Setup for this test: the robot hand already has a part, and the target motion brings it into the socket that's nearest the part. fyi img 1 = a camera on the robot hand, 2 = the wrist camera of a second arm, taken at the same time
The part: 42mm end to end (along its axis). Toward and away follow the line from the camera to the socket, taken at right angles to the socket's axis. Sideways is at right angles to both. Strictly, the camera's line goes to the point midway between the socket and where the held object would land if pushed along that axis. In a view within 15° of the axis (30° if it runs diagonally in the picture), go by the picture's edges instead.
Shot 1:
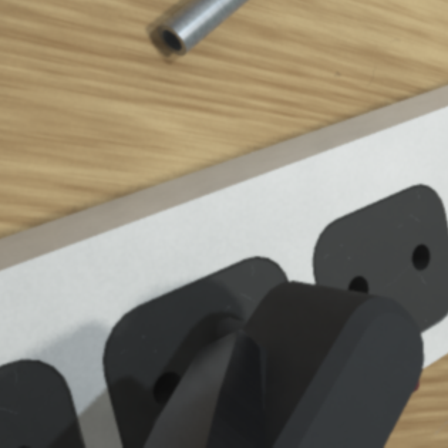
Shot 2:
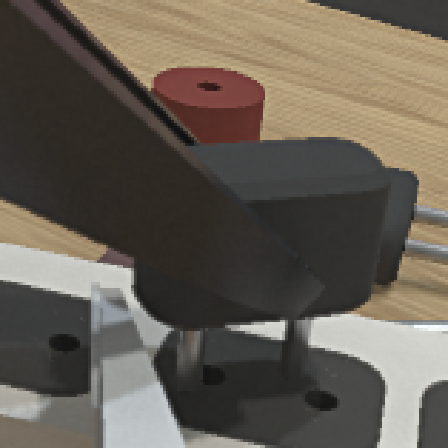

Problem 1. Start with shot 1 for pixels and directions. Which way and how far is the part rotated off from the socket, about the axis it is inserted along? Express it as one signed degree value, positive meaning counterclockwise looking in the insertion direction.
+33°
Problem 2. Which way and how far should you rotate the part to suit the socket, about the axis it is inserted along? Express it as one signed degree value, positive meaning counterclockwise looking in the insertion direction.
-33°
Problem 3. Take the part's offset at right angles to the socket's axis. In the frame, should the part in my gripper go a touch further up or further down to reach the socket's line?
up
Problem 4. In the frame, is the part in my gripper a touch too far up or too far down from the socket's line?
down
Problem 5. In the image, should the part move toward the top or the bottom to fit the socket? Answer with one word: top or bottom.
top
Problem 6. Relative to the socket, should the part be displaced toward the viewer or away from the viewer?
Away from the viewer
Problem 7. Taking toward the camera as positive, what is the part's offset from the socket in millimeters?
3 mm
